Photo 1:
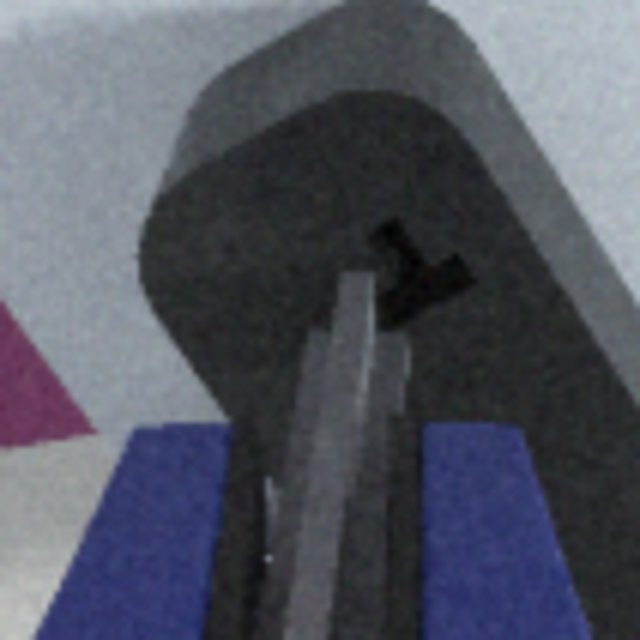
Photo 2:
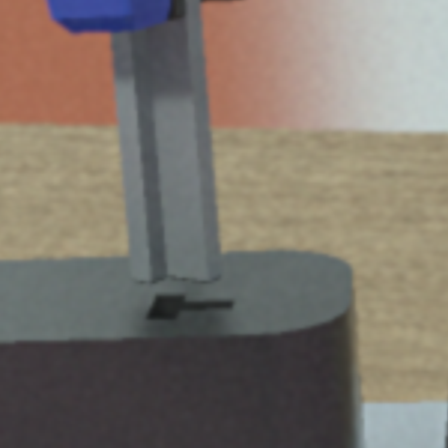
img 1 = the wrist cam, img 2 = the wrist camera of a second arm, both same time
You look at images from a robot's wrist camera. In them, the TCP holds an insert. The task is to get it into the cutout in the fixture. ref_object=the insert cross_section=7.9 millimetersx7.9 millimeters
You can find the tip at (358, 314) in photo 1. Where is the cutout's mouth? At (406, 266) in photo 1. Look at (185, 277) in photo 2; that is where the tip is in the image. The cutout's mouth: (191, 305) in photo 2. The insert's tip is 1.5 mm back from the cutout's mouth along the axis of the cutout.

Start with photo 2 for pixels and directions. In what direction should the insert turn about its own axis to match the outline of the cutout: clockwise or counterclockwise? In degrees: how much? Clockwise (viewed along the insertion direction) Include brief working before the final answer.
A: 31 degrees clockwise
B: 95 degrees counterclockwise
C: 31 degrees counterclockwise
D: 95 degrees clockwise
Across its tip, its midline runs from (155, 273) to (215, 282)
Matched to the cutout, that would run from (147, 278) to (223, 276)
So it's rolled about 31° clockwise
Answer: C

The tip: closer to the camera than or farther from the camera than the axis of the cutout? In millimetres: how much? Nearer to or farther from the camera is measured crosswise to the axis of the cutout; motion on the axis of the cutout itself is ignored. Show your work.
Photo 2: tip at (185, 277), cutout at (191, 305)
Photo 1: tip at (358, 314), cutout at (406, 266)
Let g be the gap along the axis, d the offset away from photo 2's camera, and s the offset to the right in photo 2
s ≈ -0.4 mm
In photo 2 it looks 2.9 mm out along the axis: 0.96 g + 0.29 d = 2.9
In photo 1 it looks -3.5 mm across the axis (right is positive): -0.72 d - 0.69 s = -3.5
Solving: g = 1.4 mm, d = 5.2 mm
Answer: Farther, 5.2 mm

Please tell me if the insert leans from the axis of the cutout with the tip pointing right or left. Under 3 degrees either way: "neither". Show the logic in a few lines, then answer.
Tip at (185, 277)
20 mm back along its center line: (169, 88)
If it were straight, that would be at (169, 88)
The difference has a component of 0.0 px right
At about 9.83 px/mm, that's 0.0 / 9.83 = 0.0 mm
Its tail end leans asin(0.0 / 20) = 0° that way
Answer: neither

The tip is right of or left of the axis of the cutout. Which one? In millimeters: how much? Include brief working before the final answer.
Tip at (185, 277), cutout at (191, 305)
Gap along the axis ≈ 1.5 mm
Pushed straight in, it lands at (186, 291)
Its miss has a component of 4.2 px left
Scale that way ≈ 9.8 px/mm
Offset = 4.2 / 9.8 = 0.4 mm
Answer: Left, 0.4 mm
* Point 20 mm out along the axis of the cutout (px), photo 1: (396, 380)
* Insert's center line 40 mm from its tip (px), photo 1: (321, 588)
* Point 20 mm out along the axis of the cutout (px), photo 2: (175, 111)
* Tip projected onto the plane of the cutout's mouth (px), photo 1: (359, 307)
